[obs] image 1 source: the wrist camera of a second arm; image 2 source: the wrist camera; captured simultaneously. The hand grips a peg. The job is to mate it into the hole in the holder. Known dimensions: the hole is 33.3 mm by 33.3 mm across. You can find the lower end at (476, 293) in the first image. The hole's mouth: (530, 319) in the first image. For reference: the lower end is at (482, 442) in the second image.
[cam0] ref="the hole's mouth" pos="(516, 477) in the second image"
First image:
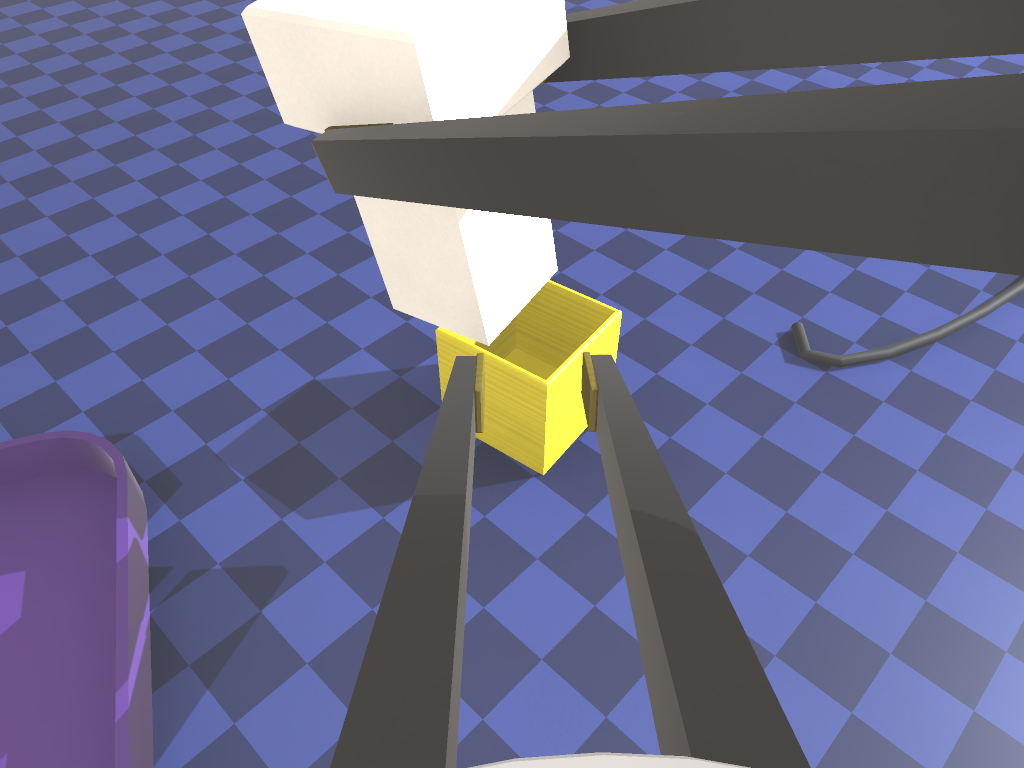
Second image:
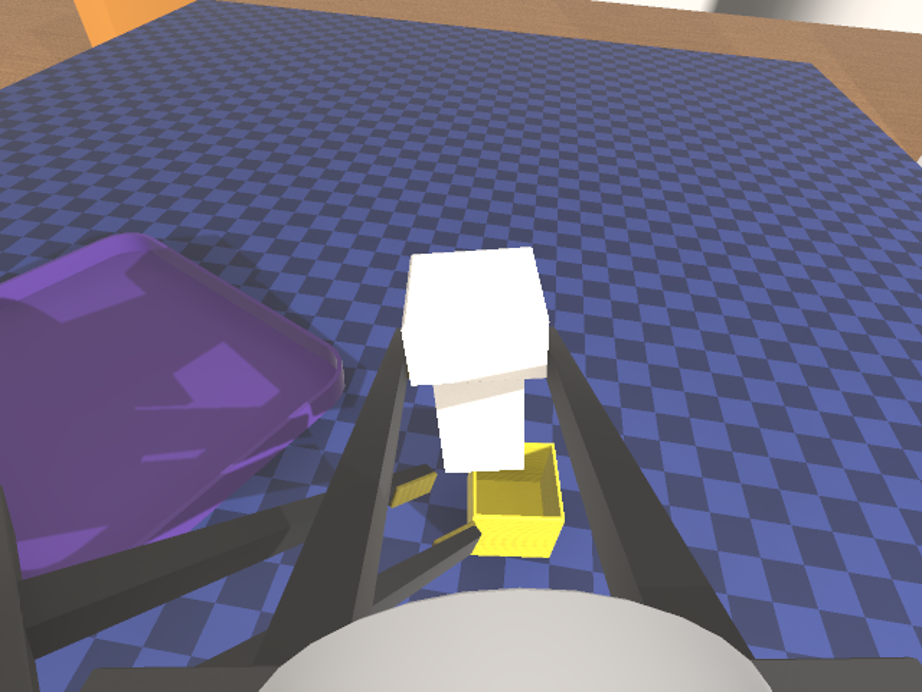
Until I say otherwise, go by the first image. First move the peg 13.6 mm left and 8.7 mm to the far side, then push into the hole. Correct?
Not yet. That move goes the wrong way. Tilt the peg's upper end 9 deg right and 3 deg to the far side, pivoting on its lower end. Move the peg 13.6 mm right and 8.7 mm to the far side. Then push it straight in.
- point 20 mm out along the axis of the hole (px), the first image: (531, 258)
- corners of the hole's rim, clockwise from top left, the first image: (442, 328), (516, 267), (615, 311), (545, 380)
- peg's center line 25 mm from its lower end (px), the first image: (456, 208)
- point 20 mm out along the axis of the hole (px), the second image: (523, 450)
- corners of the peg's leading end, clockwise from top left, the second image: (449, 419), (513, 415), (519, 468), (448, 472)
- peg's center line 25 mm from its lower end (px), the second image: (479, 398)
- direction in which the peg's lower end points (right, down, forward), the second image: [0.07, 0.77, 0.64]
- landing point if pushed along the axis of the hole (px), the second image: (479, 464)
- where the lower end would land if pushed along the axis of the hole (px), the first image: (478, 341)
